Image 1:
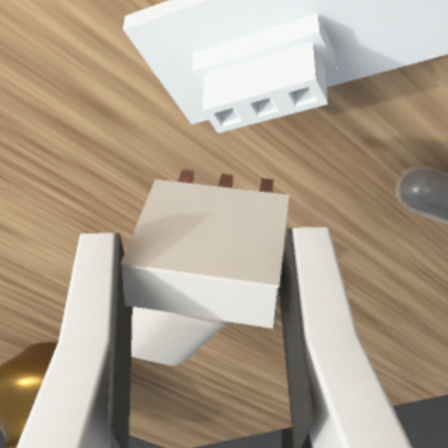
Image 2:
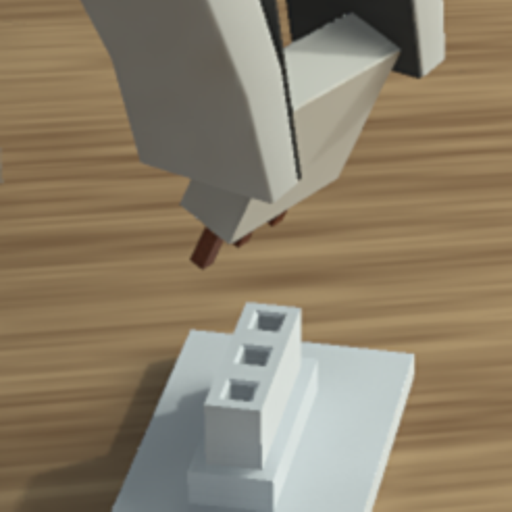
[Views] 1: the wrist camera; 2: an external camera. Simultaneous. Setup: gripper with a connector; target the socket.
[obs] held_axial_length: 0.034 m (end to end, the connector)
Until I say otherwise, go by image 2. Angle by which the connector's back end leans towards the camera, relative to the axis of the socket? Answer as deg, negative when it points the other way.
7
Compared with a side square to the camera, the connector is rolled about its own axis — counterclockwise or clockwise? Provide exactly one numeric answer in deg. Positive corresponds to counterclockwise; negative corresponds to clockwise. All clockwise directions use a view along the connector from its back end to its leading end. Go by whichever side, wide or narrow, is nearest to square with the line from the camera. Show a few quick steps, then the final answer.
Across its leading end, its midline runs from (230, 234) to (243, 245)
Square to the camera, that would run from (228, 236) to (244, 243)
So it's rolled about 22° clockwise
So: -22
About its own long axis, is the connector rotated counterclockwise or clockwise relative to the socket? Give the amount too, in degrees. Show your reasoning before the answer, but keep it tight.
Across its leading end, its midline runs from (230, 234) to (243, 245)
Matched to the socket, that would run from (228, 236) to (244, 243)
So it's rolled about 24° clockwise
So: 24 degrees clockwise
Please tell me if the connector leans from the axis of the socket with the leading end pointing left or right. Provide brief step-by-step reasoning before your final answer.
Leading end at (236, 240)
30 mm back along its center line: (312, 82)
If it were straight, that would be at (233, 57)
The difference has a component of 78.6 px right
At about 7.59 px/mm, that's 78.6 / 7.59 = 10.4 mm
Its back end leans asin(10.4 / 30) = 20° that way, so its leading end points left
So: Left
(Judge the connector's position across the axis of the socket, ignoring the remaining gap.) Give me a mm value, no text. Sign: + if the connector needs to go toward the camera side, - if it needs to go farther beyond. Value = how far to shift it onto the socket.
10.7
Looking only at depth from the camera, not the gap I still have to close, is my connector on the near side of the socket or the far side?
It's on the far side.
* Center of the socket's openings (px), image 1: (264, 107)
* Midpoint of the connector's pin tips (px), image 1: (227, 179)
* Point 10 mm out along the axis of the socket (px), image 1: (264, 146)
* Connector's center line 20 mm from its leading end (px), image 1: (211, 241)
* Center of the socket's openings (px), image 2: (253, 355)
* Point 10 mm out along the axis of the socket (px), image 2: (252, 296)
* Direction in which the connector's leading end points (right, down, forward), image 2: [-0.45, 0.75, 0.49]
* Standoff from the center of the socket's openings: 12.0 mm
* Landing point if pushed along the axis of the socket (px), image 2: (237, 309)
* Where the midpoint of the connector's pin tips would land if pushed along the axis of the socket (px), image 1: (228, 132)
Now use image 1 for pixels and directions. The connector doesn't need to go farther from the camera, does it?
No, it doesn't.
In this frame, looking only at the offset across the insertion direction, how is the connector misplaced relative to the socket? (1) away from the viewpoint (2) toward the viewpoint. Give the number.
1
